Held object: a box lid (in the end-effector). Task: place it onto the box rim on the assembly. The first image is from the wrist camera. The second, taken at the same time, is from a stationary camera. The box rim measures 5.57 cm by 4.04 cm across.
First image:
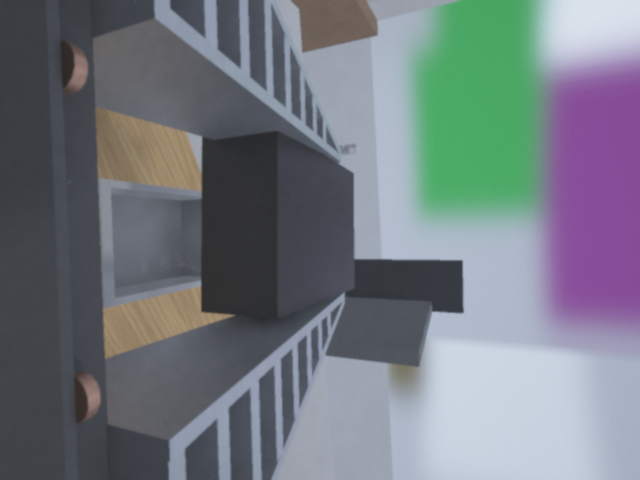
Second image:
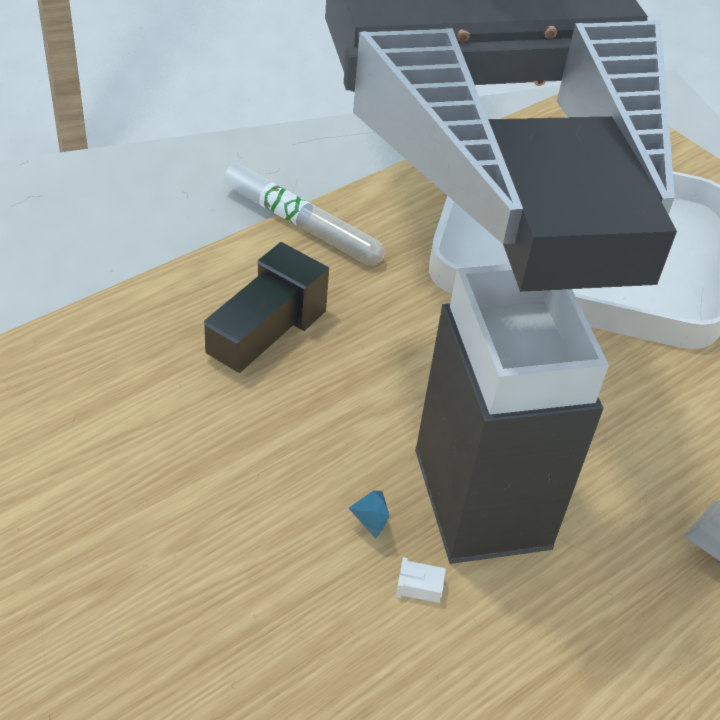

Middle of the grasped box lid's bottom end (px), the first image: [263, 228]
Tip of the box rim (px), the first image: [172, 239]
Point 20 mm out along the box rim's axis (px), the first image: [214, 239]
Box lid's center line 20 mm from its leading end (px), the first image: [317, 227]
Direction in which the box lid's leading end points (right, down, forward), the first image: [-0.93, 0.01, 0.37]
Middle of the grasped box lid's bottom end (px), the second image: [562, 227]
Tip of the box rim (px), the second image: [530, 315]
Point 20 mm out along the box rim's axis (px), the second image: [541, 274]
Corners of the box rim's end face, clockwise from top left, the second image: [457, 268], [557, 260], [608, 365], [499, 376]
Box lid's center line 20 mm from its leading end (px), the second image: [575, 179]
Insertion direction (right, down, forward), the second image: [-0.08, 0.69, 0.72]
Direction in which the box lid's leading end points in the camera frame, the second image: [-0.08, 0.69, 0.72]
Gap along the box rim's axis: 41 mm
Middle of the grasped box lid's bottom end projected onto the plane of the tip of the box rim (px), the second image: [539, 313]
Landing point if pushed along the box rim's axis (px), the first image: [171, 230]
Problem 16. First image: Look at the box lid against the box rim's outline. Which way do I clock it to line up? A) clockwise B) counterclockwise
B
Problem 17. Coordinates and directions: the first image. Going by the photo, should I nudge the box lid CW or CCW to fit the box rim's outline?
Nudge it 3° CCW.
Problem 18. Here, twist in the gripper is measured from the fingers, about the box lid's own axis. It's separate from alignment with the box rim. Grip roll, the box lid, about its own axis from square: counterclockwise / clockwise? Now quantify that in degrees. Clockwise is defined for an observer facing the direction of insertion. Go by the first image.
Clockwise, 3°
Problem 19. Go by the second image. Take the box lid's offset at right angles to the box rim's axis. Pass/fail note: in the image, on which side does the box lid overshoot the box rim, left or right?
Right
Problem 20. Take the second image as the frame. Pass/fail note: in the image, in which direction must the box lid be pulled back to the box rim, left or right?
Left
